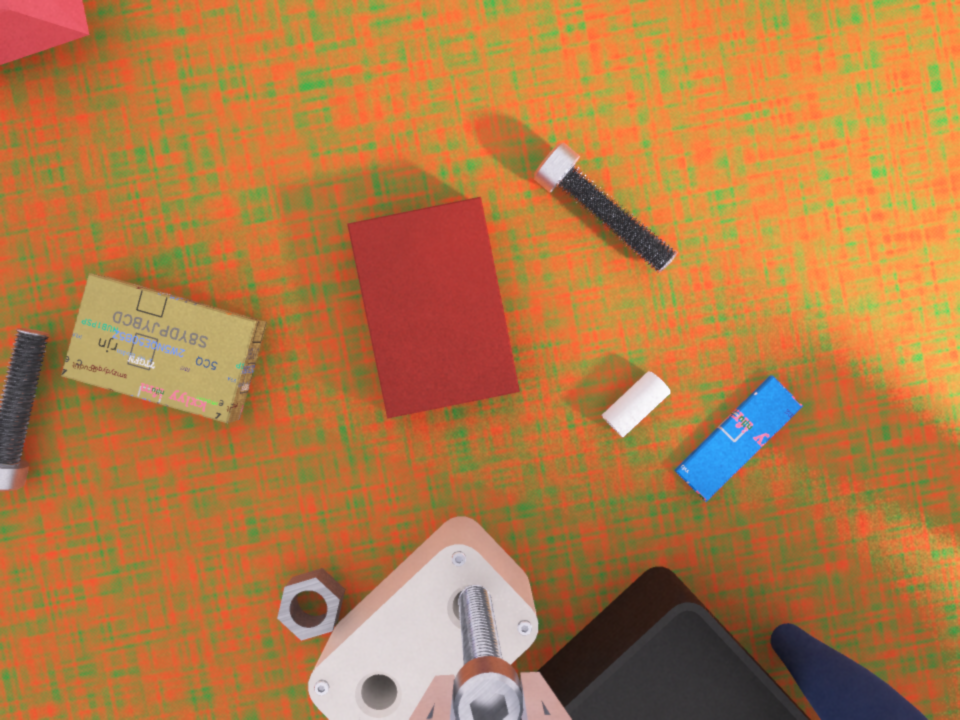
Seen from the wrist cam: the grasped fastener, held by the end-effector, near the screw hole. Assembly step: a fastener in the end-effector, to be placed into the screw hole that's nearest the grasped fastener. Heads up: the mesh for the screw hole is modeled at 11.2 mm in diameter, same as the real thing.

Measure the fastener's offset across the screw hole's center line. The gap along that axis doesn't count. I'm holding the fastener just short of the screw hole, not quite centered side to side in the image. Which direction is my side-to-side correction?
Leftward.
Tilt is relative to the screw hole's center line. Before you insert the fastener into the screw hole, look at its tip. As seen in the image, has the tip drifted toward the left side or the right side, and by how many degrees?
The left side, 4 degrees
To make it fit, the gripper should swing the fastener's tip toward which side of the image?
Right
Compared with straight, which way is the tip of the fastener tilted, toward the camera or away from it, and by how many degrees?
Toward the camera, 4°
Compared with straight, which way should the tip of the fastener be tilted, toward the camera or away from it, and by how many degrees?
Away from the camera, 4°
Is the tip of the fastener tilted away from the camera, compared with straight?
No
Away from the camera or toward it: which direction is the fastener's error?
Toward the camera.
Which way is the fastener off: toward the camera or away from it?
Toward the camera, 4.7 mm.
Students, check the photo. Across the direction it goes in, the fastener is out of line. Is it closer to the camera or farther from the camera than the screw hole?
Closer
